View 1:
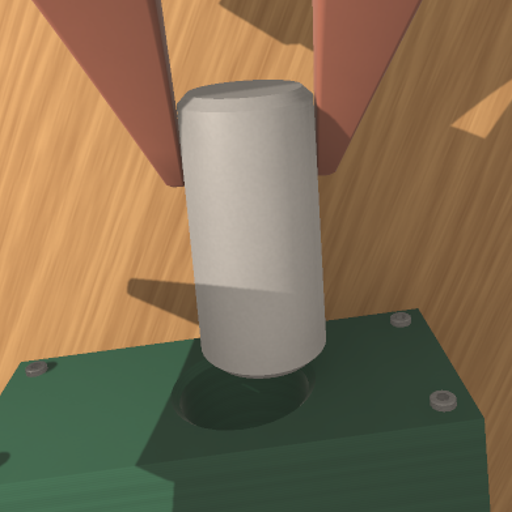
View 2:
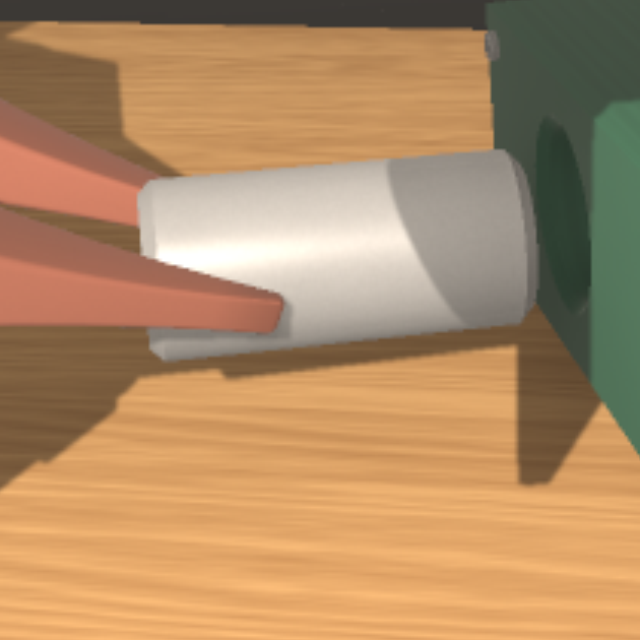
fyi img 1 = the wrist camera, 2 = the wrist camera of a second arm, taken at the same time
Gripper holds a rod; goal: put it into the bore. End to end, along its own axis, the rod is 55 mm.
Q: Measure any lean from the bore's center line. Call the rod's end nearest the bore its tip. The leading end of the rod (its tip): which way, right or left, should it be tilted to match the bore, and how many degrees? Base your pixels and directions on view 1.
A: Right, 3°

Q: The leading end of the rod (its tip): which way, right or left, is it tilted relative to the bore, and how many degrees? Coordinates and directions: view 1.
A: Left, 3°

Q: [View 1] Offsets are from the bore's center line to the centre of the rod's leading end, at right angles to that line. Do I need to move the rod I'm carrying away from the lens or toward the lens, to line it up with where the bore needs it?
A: I need to move it toward the lens.

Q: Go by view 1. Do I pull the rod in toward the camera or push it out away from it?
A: Pull it in toward the camera, 4.1 mm.

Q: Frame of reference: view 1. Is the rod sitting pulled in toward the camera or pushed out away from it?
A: Pushed out away from the camera, 4.1 mm.

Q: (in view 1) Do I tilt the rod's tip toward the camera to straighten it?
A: Yes.

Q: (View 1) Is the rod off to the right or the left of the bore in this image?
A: The right
